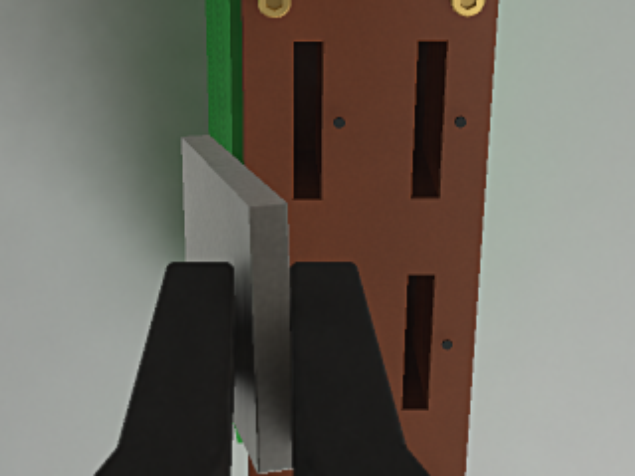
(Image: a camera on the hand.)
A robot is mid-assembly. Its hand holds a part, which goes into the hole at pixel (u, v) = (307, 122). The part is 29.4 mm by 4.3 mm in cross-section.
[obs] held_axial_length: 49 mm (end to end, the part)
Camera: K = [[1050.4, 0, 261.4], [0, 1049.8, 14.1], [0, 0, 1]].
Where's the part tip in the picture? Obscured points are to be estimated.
(198, 230)
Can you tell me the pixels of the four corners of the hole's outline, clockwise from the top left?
(293, 41), (322, 41), (320, 198), (293, 199)
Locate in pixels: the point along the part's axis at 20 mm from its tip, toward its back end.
(222, 265)
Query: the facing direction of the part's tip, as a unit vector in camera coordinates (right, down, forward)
[-0.22, -0.04, 0.97]
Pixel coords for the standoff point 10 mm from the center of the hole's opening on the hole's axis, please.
(310, 148)
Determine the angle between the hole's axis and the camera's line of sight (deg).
25 degrees
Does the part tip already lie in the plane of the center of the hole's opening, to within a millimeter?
No
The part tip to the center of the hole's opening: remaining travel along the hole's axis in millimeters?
24.3 mm
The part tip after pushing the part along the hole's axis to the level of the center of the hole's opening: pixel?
(206, 158)
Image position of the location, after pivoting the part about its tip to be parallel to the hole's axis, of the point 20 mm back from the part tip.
(189, 306)
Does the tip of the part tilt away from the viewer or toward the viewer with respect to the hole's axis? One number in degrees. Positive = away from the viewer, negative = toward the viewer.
17
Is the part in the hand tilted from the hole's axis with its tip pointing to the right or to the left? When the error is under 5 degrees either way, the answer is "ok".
Left
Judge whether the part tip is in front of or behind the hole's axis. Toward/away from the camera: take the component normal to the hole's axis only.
Behind
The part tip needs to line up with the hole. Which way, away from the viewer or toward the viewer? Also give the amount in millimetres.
Toward, 7.1 mm
